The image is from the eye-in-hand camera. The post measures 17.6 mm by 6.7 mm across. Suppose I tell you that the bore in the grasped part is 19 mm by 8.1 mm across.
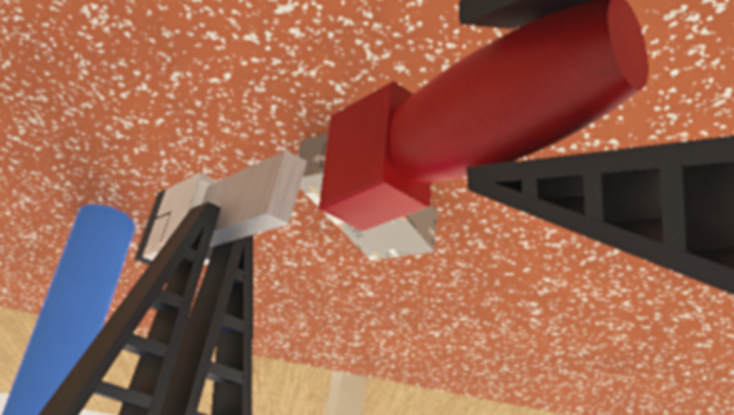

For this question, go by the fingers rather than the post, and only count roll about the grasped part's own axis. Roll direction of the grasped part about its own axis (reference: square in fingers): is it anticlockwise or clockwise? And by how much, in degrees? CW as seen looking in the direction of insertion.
26° clockwise
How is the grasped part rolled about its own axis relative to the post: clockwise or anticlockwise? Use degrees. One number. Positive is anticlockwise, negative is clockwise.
2
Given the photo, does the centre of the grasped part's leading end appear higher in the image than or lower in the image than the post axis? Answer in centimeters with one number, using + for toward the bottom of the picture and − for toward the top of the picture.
0.18
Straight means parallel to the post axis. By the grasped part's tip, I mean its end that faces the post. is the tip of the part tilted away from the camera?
no
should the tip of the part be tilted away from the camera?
yes
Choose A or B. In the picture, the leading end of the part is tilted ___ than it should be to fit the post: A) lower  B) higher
A
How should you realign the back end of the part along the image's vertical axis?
Tilt it down
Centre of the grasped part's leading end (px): (346, 172)
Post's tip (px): (287, 186)
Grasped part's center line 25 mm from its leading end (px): (432, 132)
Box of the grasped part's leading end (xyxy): [317, 113, 373, 233]
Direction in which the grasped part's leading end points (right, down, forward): [-0.62, 0.29, 0.73]
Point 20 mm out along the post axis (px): (331, 170)
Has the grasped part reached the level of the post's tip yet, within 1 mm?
No
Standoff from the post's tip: 2.56 cm
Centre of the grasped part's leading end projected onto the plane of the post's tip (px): (288, 193)
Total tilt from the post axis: 12°
